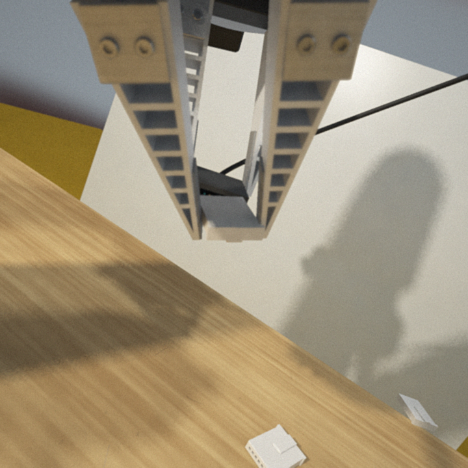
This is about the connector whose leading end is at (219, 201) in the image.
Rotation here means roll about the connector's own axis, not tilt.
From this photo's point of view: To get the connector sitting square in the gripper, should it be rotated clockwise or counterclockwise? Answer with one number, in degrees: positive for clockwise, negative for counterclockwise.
-10
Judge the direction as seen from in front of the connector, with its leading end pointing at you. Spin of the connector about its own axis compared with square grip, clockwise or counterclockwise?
counterclockwise
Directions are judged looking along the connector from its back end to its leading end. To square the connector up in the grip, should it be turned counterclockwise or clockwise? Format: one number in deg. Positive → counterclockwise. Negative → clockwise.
10
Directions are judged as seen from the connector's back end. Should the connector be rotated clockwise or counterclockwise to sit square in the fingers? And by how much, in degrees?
counterclockwise, 10°
